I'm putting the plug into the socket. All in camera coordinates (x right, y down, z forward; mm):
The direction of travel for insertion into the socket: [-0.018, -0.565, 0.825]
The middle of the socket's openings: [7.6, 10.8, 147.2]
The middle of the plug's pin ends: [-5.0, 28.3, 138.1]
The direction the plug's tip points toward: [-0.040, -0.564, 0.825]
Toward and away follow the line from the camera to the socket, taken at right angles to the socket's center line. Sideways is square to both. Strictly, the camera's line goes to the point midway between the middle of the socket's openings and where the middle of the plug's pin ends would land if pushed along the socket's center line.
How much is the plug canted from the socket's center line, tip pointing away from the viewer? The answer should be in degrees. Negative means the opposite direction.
0
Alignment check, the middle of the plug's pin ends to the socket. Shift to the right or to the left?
right
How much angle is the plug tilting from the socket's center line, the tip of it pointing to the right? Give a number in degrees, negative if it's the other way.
-1
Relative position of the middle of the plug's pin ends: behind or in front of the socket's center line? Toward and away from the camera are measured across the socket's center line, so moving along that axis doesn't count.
behind
